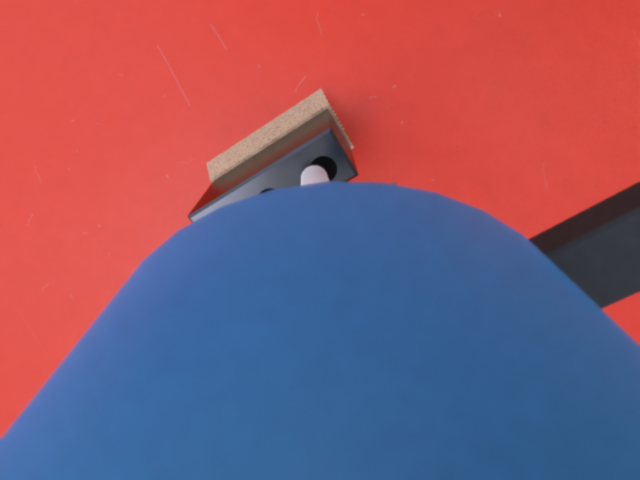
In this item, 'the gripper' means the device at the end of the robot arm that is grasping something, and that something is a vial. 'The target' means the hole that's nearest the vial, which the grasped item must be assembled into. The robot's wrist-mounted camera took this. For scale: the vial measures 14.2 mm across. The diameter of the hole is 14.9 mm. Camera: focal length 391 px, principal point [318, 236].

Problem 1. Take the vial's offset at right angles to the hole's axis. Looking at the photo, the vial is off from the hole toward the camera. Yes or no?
No

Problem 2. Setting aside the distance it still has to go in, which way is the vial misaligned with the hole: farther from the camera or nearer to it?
Farther

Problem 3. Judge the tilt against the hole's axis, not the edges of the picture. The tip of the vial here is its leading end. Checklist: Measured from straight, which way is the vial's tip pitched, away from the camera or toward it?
The tip is pitched 5.3° away from the camera.

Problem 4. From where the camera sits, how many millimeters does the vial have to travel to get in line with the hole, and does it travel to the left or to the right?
5 mm, to the right

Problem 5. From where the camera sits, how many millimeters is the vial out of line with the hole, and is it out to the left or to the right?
5 mm, to the left

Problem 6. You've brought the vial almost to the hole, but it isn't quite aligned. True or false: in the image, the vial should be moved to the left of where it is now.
False
